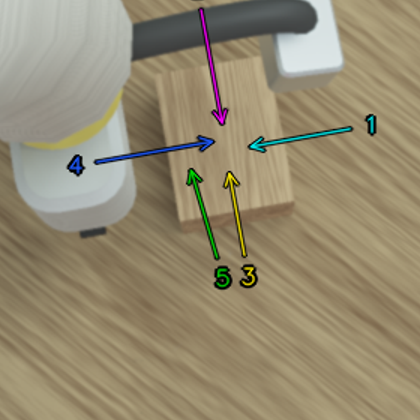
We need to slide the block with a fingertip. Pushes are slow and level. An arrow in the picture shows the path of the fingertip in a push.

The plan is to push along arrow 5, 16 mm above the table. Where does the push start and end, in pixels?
From [217, 258] to [191, 170]

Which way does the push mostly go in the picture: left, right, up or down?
up

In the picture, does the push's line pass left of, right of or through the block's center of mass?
Left of it

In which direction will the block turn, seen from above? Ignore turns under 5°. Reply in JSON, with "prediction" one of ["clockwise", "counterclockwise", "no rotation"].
{"prediction": "clockwise"}
